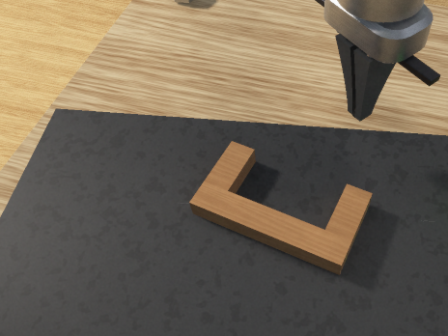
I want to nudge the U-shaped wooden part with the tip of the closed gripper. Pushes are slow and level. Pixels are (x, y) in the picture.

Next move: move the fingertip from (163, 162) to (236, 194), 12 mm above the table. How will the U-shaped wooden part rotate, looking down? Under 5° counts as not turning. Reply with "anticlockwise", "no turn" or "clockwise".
no turn

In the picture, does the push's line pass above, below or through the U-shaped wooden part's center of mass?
Through it

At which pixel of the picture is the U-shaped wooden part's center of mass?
(277, 212)

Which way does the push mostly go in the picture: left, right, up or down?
right
